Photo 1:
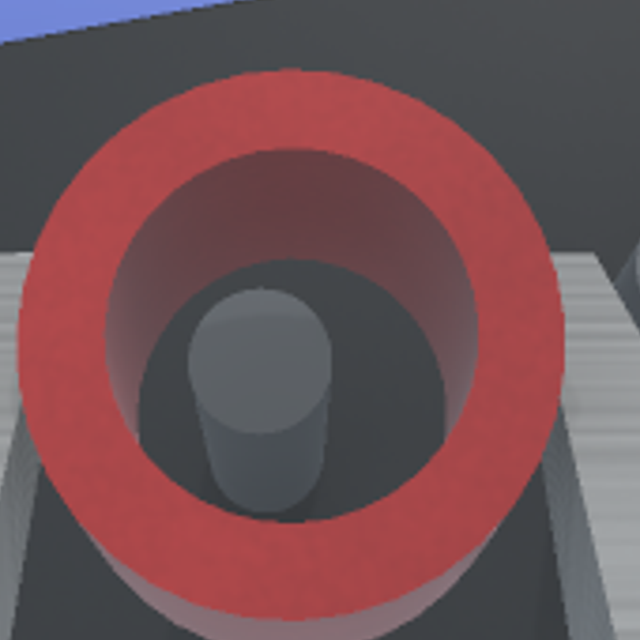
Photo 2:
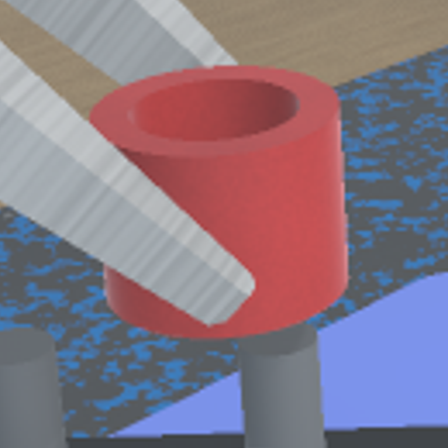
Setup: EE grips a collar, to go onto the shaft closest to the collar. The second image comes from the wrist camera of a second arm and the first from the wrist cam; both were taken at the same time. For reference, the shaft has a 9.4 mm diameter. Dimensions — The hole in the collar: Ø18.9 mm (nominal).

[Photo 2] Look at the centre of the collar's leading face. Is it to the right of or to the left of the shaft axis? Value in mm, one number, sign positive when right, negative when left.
-5.1
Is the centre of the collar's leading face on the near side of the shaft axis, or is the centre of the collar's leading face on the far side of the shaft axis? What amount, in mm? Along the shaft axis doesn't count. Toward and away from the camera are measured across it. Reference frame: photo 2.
0.5 mm to the near side
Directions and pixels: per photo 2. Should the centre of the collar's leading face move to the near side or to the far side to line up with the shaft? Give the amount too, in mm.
0.5 mm to the far side
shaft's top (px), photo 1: (260, 360)
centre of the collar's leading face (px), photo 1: (292, 410)
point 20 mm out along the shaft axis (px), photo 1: (254, 283)
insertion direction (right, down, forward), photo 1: [-0.02, 0.44, 0.90]
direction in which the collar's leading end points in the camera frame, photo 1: [-0.02, 0.45, 0.90]
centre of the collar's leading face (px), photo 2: (228, 285)
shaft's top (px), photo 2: (277, 337)
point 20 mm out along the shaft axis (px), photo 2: (265, 180)
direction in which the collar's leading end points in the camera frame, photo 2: [0.01, 0.93, 0.37]
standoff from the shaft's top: 7.5 mm
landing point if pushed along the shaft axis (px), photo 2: (233, 343)
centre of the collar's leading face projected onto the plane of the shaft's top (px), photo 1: (292, 432)
